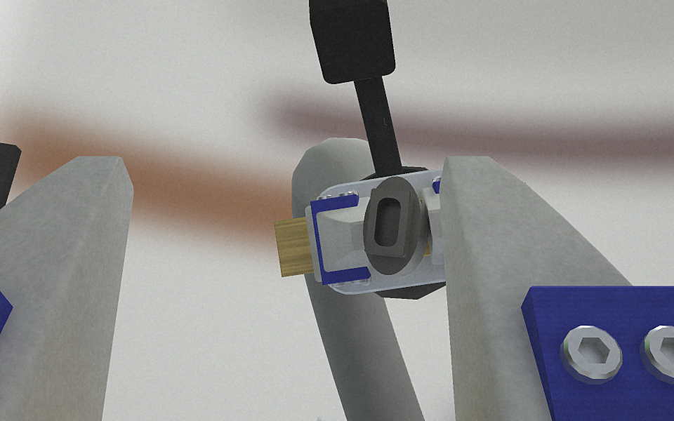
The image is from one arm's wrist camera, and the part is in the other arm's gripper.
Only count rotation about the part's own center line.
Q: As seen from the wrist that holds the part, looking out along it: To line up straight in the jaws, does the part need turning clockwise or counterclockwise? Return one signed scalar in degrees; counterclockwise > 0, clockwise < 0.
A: -15
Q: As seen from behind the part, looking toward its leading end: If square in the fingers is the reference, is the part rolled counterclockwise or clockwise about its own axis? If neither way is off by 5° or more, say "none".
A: Counterclockwise
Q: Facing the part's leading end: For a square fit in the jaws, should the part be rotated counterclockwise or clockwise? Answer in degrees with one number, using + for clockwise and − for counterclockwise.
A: -15
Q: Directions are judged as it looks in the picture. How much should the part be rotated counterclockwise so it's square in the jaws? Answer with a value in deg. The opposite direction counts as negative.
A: 15
